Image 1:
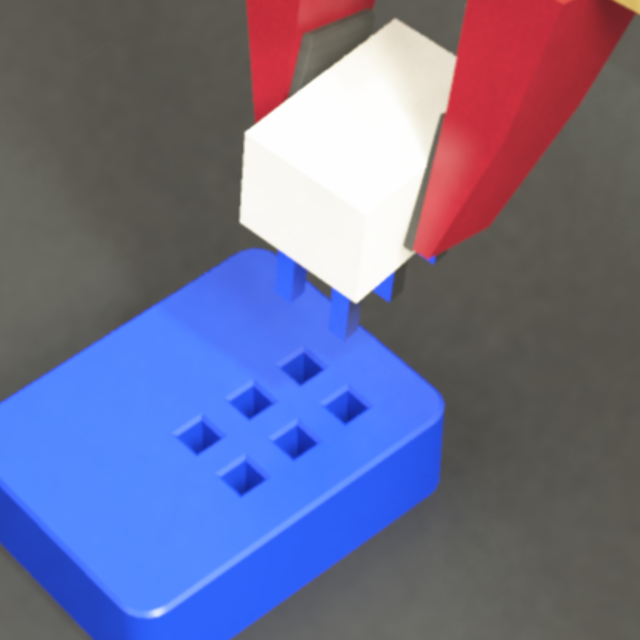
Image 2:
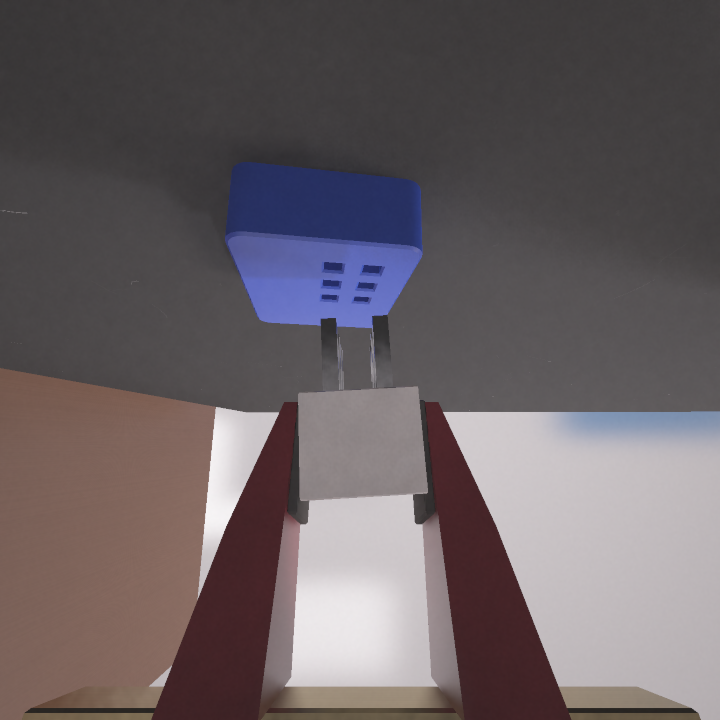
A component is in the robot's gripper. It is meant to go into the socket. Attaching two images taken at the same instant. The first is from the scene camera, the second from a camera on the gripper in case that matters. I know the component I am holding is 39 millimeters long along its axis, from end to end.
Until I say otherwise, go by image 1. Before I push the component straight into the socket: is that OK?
Not yet. Swing the component's back end 3.9 degrees to the left, pivoting on its leading end. Turn it 7.8 degrees clockwise, as seen from its back end. Move the component 15.5 mm to the left and 13.5 mm toward the viewer. Then push it straight in.
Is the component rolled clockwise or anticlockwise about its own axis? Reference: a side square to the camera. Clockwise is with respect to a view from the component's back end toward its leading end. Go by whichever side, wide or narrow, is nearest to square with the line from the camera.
Clockwise
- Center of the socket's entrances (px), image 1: (273, 419)
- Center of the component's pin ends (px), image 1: (361, 272)
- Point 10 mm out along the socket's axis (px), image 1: (272, 383)
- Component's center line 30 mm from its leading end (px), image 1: (376, 151)
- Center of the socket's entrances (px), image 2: (348, 285)
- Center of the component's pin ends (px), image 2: (355, 335)
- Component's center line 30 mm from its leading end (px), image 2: (361, 449)
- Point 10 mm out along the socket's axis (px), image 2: (348, 313)
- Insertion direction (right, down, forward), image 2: [0.01, -0.98, 0.21]
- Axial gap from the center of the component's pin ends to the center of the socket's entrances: 23.6 mm
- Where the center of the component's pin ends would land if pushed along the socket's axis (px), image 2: (356, 255)
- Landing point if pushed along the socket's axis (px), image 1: (360, 360)
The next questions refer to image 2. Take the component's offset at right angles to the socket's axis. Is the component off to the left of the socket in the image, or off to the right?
It's off to the right.
